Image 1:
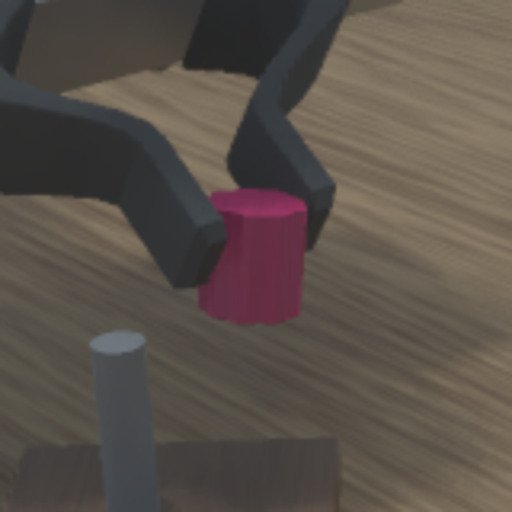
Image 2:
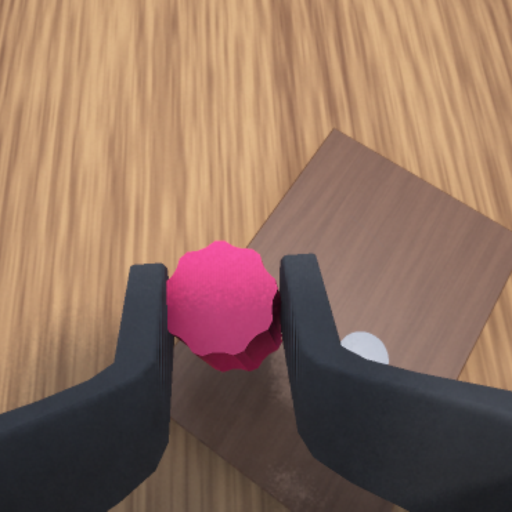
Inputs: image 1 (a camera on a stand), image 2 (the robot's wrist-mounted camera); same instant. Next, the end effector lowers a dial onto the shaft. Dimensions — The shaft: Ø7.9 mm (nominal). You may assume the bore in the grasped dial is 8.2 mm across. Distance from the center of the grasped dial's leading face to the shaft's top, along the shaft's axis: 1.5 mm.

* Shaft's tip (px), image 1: [117, 342]
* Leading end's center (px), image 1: [249, 309]
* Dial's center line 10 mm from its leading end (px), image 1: [253, 242]
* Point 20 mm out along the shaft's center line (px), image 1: [105, 210]
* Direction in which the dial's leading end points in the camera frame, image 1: [-0.04, 0.96, 0.29]
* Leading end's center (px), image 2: [236, 322]
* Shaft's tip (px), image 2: [362, 357]
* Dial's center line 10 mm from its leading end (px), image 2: [226, 307]
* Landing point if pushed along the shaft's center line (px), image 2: [236, 324]
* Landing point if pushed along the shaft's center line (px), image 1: [250, 318]
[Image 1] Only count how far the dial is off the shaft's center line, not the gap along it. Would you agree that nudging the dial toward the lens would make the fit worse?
No
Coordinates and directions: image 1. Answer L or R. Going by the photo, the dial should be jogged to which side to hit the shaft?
L
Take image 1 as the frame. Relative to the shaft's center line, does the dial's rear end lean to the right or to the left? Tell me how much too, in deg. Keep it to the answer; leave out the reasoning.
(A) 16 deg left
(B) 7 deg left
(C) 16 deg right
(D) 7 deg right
D
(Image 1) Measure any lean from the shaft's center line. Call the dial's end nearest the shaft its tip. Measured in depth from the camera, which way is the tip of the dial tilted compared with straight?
Toward the camera
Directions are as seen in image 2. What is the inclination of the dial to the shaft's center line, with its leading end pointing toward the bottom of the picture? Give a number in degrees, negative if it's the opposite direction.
0
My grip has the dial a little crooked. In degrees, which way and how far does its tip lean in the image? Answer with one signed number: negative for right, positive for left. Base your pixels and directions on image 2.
-8°
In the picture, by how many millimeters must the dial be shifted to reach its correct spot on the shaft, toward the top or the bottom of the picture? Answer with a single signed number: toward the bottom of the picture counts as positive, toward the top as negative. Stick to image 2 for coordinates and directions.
+4.9 mm
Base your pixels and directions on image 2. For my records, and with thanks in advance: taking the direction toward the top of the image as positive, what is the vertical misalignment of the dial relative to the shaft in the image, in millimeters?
+4.9 mm
